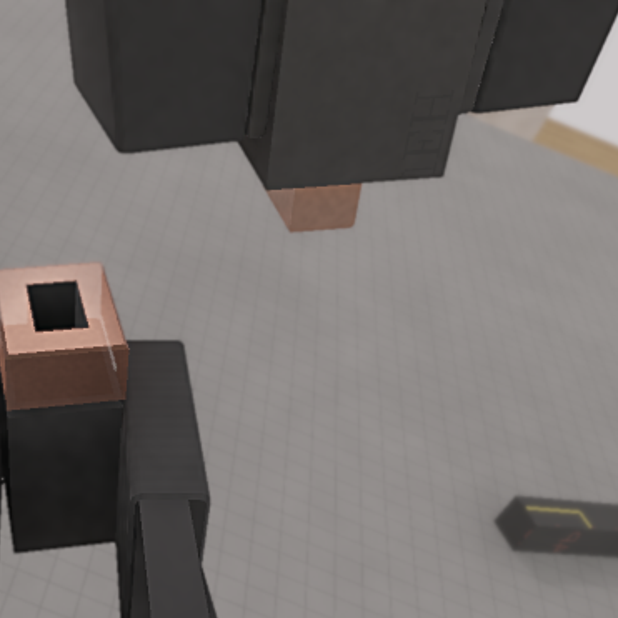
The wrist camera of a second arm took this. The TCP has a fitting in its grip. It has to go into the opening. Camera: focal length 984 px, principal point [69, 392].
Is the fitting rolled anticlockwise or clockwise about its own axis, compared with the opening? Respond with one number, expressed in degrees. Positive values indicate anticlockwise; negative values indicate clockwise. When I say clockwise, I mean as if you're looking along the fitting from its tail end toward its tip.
-2
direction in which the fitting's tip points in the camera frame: [0.02, 0.78, 0.63]
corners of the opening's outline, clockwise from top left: [26, 284], [75, 280], [88, 327], [36, 331]
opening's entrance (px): [56, 305]
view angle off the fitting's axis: 62 degrees
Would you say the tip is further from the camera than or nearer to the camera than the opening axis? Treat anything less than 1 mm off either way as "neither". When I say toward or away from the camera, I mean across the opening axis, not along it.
nearer
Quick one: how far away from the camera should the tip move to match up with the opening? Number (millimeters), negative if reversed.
+13
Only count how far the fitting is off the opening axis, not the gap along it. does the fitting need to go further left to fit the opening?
yes
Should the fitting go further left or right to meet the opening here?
left
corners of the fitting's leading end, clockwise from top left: [262, 187], [320, 183], [351, 228], [289, 232]
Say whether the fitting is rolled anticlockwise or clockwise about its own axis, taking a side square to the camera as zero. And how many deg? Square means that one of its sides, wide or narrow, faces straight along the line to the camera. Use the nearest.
21 degrees anticlockwise
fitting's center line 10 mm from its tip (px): [322, 91]
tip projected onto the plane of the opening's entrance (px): [266, 404]
